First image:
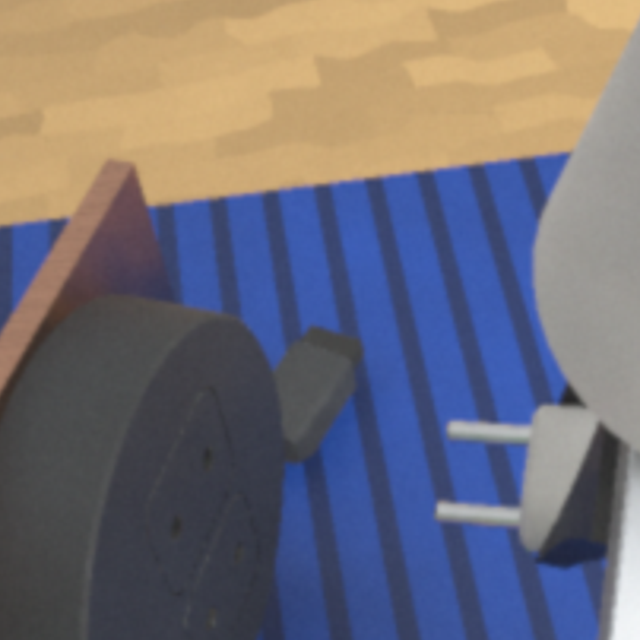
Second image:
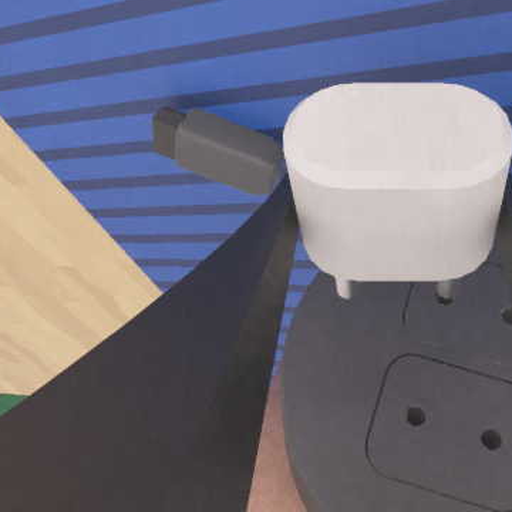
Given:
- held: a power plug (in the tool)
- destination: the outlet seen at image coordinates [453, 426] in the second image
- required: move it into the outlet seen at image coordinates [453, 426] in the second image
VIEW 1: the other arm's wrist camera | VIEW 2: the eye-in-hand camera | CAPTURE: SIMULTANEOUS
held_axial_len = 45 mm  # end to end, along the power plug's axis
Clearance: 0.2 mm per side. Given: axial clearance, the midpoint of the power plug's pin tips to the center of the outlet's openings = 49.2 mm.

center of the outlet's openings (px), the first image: (193, 492)
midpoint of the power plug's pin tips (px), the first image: (442, 471)
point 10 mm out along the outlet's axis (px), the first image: (237, 501)
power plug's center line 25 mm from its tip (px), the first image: (557, 480)
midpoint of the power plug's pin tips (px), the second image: (398, 289)
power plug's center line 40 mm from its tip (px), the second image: (398, 149)
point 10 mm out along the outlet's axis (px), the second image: (460, 410)
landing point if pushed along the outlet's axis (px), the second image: (378, 395)
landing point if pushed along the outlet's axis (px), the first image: (226, 429)

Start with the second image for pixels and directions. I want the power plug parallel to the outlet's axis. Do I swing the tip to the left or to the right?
left

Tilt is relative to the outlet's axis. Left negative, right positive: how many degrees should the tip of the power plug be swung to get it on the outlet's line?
-5°

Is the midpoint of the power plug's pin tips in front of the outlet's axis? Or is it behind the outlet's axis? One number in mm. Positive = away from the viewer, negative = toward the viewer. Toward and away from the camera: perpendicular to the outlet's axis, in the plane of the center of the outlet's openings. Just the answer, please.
+1.0

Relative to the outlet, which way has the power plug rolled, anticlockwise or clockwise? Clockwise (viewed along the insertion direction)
anticlockwise

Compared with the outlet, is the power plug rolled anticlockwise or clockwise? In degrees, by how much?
anticlockwise, 15 deg

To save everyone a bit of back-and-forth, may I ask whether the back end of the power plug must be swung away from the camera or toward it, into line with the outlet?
Away

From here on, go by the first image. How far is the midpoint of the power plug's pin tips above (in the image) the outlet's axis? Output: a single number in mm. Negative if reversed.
+14.6

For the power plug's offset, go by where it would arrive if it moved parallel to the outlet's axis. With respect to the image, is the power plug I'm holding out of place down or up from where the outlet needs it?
up
